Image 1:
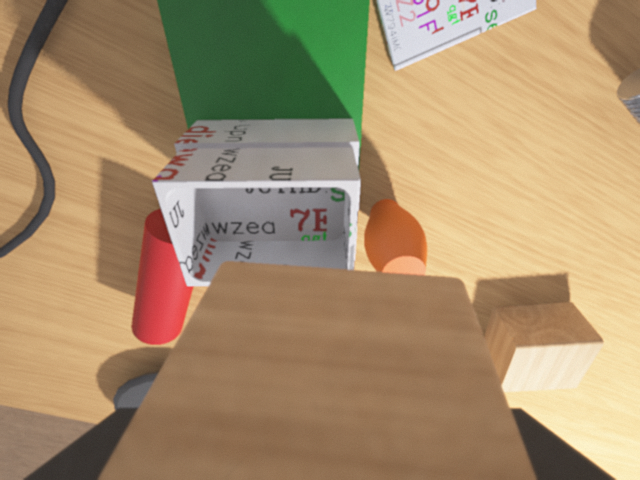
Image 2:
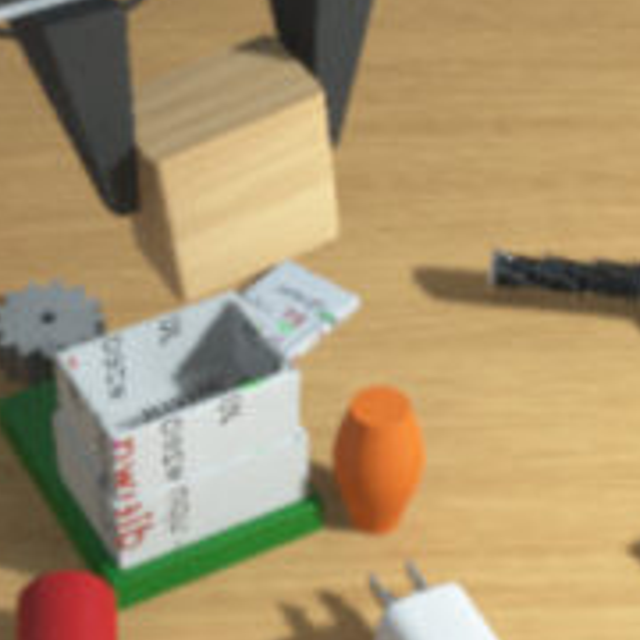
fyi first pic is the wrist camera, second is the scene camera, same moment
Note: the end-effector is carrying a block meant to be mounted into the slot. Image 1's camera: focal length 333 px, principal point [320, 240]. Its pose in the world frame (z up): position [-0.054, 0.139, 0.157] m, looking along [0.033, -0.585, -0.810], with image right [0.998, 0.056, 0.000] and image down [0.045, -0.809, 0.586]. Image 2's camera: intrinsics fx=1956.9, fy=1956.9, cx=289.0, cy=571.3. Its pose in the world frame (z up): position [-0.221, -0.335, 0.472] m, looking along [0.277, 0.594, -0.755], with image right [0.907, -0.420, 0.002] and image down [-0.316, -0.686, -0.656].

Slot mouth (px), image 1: [263, 239]
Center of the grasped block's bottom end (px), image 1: [336, 323]
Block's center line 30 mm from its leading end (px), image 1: [323, 464]
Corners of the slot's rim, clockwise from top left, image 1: [161, 188], [352, 186], [347, 281], [191, 282]
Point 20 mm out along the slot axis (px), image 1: [253, 280]
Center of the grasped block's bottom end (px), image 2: [236, 237]
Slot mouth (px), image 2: [176, 362]
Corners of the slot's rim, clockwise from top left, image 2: [63, 355], [230, 295], [289, 369], [117, 433]
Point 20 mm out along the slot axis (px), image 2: [173, 312]
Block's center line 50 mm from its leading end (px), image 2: [213, 98]
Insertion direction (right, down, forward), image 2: [0.00, 0.66, 0.76]
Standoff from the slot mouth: 37.4 mm
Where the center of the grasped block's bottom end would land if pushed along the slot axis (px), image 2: [238, 333]
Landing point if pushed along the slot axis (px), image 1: [331, 233]
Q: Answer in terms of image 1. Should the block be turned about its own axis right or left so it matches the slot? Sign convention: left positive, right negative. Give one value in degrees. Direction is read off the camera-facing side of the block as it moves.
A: +1
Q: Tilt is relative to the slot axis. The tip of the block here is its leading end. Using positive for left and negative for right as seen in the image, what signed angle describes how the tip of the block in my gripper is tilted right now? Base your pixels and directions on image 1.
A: -6°
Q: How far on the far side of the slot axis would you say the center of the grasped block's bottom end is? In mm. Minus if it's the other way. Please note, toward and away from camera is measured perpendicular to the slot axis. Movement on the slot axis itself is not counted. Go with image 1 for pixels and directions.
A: -5.1
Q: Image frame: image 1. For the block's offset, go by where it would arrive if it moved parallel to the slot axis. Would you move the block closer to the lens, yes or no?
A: No
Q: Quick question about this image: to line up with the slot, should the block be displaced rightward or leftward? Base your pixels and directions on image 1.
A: It should be displaced leftward.
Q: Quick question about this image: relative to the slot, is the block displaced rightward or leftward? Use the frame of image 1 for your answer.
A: It's displaced rightward.
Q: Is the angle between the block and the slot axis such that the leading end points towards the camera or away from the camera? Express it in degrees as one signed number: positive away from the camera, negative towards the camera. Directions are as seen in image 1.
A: +1
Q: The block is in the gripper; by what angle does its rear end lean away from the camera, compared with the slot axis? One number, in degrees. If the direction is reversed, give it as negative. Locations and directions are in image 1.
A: -1
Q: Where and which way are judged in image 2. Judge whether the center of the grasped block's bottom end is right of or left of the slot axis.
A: Right
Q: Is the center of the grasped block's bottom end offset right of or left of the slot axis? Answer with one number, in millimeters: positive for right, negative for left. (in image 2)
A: +19.4
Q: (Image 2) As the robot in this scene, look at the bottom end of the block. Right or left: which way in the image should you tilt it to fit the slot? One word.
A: left
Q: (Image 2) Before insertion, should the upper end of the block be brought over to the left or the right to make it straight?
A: right
